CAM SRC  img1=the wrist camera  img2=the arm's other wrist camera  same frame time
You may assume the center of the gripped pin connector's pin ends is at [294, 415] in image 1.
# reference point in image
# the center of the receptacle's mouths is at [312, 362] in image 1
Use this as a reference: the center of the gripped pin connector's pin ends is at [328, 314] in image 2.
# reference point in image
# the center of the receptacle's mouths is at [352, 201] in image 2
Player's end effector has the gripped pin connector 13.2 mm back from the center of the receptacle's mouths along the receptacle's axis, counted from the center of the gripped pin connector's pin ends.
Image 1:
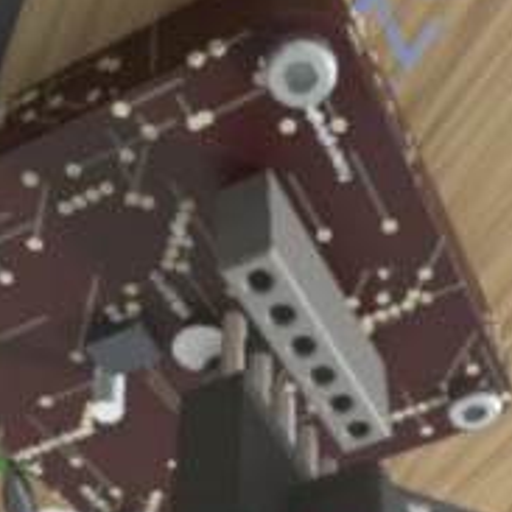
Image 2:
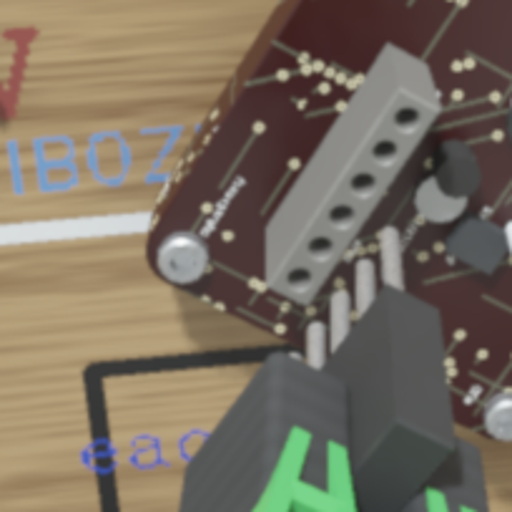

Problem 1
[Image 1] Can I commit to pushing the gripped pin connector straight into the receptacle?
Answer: Not yet. Swing the gripped pin connector's rear end 2° right and 6° to the far side, pivoting on its leading end. Move the gripped pin connector 2.2 mm right and 6.1 mm to the far side. Then guide it straight in.
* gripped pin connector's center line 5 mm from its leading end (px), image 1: [294, 449]
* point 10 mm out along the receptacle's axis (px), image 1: [316, 430]
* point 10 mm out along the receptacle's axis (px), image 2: [359, 252]
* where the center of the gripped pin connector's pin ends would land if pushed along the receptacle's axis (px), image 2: [322, 240]
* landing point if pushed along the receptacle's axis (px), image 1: [289, 321]
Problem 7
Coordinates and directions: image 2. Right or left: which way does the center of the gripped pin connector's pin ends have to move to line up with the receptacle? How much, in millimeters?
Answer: 4.2 mm right
